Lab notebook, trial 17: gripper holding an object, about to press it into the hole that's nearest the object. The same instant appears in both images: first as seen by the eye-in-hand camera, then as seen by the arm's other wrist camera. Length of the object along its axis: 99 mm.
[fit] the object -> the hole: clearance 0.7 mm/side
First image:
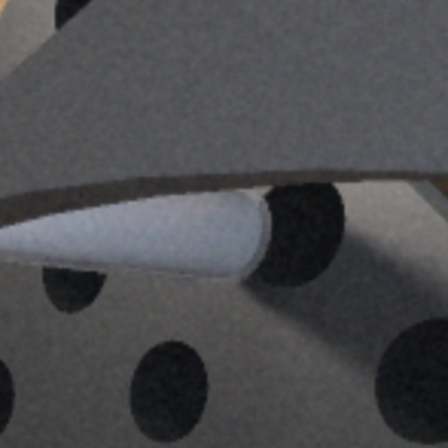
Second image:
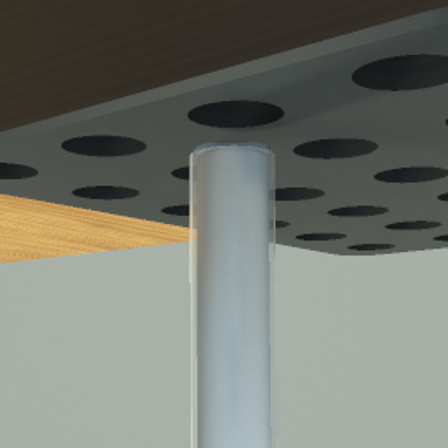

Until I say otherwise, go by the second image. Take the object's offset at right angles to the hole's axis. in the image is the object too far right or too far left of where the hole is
too far left
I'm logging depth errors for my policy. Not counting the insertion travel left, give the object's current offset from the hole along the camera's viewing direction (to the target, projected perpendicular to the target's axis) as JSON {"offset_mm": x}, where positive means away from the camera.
{"offset_mm": 6.4}
